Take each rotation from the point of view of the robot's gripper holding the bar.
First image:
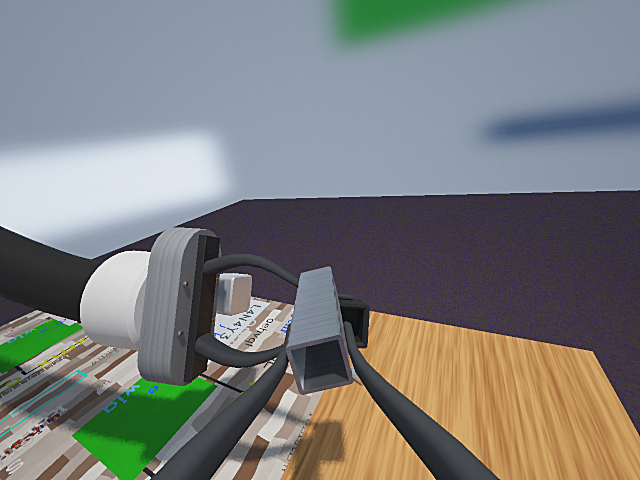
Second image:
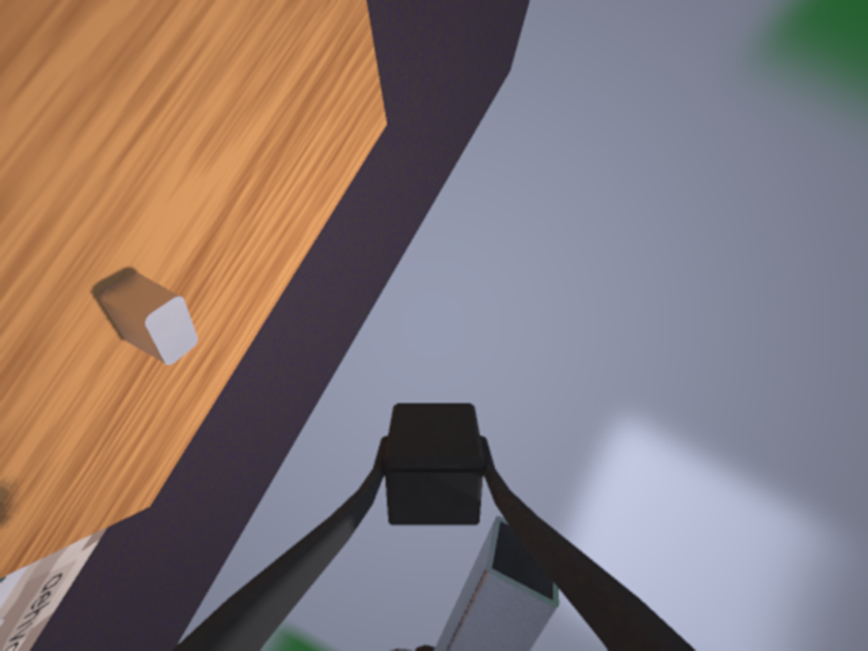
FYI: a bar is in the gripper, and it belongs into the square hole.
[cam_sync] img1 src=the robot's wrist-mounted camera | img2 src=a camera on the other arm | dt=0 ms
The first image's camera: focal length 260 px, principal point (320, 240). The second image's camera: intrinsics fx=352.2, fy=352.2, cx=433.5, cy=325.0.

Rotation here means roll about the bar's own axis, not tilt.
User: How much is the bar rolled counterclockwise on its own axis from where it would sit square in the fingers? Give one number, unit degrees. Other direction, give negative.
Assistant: 13
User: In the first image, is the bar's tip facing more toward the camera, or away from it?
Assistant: Away
